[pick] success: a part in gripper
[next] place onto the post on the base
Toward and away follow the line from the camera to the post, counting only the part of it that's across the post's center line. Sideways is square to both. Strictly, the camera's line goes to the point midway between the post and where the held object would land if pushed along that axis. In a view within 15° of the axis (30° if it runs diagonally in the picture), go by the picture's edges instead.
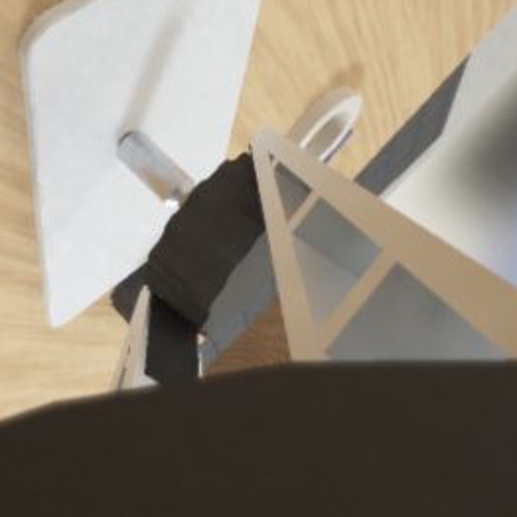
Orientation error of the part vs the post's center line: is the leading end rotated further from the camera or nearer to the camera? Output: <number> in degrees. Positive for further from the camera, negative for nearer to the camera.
-1
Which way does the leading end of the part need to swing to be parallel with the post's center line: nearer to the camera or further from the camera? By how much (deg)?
Further, 1°
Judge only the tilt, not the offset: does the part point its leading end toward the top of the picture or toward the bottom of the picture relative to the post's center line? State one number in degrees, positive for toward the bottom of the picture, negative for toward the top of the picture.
6
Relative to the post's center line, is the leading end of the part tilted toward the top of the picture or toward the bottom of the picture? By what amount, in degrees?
Down, 6°
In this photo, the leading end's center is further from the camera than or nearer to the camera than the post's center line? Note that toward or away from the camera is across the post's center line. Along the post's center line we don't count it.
Nearer
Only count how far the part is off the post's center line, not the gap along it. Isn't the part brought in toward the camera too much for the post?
Yes
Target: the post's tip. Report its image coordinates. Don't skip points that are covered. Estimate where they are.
(185, 198)
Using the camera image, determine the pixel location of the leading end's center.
(199, 221)
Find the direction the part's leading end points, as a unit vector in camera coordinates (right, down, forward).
[-0.75, -0.56, 0.34]
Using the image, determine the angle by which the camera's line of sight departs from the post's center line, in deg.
71°
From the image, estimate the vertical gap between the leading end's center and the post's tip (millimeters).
14 mm
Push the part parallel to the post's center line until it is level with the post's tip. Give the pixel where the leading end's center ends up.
(148, 171)
